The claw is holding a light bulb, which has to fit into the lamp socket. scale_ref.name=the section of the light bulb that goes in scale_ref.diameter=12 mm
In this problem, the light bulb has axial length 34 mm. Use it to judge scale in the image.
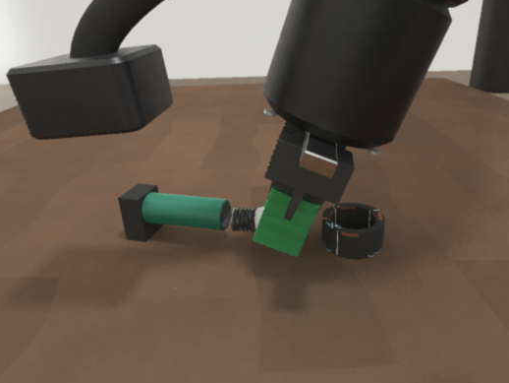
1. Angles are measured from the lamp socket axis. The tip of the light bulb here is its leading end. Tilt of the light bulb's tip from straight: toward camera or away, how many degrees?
Toward, 6°

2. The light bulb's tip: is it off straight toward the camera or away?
Toward, by 6°.

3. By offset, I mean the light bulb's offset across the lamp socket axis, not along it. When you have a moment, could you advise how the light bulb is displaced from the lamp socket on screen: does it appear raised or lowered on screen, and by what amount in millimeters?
Lowered, 2 mm
